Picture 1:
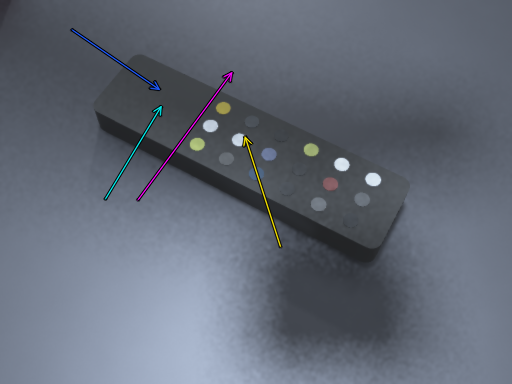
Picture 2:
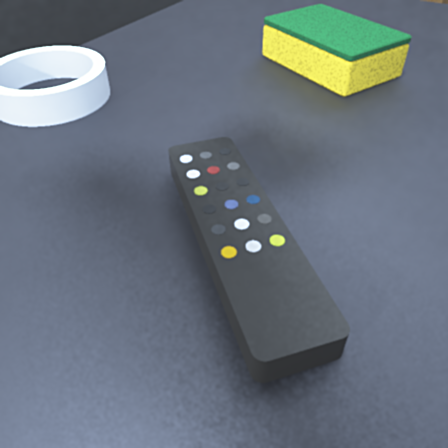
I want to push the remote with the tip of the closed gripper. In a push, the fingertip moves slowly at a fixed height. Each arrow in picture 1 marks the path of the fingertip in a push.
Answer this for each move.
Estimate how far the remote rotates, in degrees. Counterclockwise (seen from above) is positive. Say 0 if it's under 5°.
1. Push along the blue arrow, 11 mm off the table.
0
